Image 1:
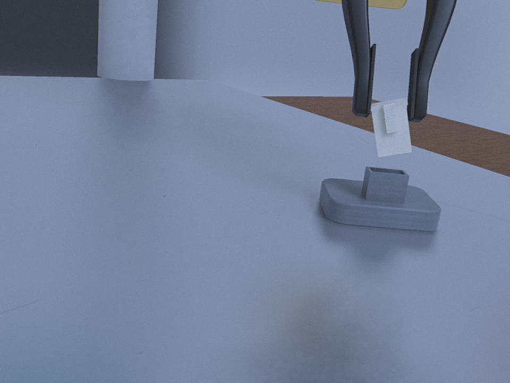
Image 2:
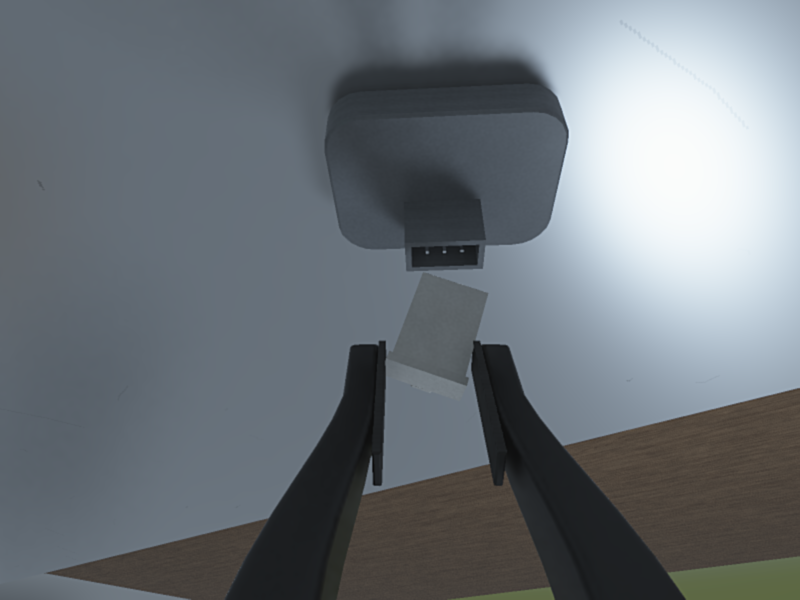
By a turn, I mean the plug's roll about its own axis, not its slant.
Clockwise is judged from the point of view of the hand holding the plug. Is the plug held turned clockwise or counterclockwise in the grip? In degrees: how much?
clockwise, 7°
